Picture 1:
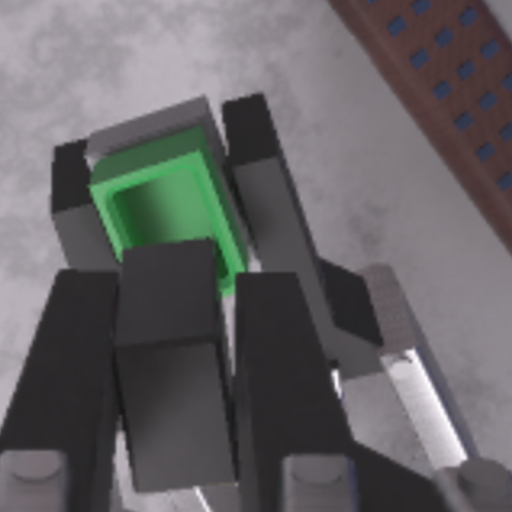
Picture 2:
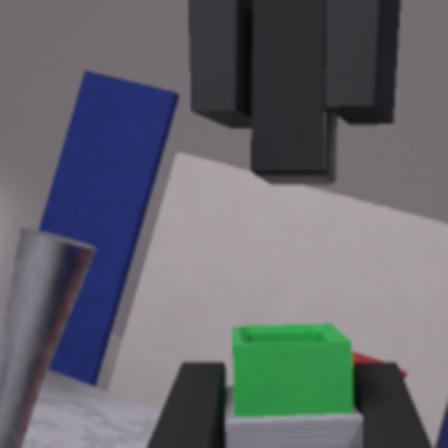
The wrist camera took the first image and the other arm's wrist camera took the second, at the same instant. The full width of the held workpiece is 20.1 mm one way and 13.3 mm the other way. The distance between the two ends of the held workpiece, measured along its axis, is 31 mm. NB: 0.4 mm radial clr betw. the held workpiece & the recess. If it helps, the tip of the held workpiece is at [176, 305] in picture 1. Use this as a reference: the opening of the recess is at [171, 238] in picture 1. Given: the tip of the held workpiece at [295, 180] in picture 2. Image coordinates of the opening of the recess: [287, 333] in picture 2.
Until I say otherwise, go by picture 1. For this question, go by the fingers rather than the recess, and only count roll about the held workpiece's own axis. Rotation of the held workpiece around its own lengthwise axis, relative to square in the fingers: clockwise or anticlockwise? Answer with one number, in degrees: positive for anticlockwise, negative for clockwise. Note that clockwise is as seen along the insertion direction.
9

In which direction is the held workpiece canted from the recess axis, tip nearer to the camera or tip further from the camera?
Further

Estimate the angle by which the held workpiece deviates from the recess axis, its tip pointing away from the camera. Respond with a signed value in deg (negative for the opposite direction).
3

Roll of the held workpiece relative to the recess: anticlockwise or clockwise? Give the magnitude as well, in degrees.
Clockwise, 11 deg

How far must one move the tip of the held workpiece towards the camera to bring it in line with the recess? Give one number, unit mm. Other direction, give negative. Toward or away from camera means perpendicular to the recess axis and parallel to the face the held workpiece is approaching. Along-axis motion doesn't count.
-2

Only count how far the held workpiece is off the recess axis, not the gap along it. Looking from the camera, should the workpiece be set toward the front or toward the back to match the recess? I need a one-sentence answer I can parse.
It should be set toward the back.

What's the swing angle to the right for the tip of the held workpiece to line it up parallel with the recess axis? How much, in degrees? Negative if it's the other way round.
1

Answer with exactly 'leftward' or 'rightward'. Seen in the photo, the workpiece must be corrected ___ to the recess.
leftward
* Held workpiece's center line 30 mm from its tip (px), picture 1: [176, 414]
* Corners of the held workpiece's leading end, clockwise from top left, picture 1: [126, 250], [208, 240], [225, 357], [146, 367]
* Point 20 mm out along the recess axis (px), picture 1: [167, 294]
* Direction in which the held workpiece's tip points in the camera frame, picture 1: [0.03, -0.27, 0.96]
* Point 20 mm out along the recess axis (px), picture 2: [284, 220]
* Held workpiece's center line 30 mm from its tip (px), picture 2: [297, 13]
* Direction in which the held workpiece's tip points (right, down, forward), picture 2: [-0.01, 1.00, -0.02]
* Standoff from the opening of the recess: 27 mm
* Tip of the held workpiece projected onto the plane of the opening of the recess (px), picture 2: [298, 332]
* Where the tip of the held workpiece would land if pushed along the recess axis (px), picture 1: [180, 226]

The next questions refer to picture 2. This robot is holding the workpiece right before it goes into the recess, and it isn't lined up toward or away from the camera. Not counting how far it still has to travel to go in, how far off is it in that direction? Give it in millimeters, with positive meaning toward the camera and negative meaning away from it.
-2 mm
